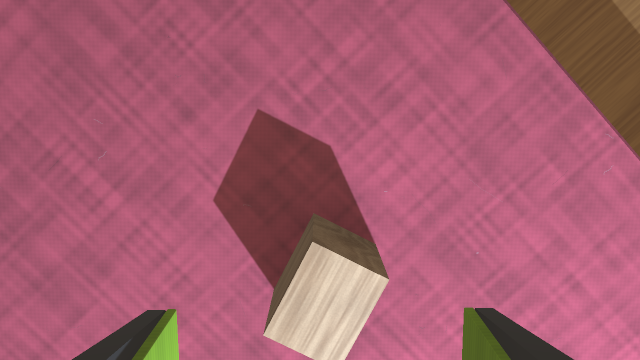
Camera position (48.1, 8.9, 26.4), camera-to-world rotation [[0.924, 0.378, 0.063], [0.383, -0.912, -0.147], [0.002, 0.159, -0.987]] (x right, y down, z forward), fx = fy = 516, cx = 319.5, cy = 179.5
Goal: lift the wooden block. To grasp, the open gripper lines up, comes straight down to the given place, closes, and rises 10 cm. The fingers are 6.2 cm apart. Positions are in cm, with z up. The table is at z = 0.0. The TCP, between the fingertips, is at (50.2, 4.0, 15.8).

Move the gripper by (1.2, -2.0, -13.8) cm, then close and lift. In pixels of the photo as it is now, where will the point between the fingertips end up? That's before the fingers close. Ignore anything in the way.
(326, 253)

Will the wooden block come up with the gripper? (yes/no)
yes

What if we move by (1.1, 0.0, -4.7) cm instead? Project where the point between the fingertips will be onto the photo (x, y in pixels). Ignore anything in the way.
(353, 284)

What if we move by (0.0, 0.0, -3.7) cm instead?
(320, 282)
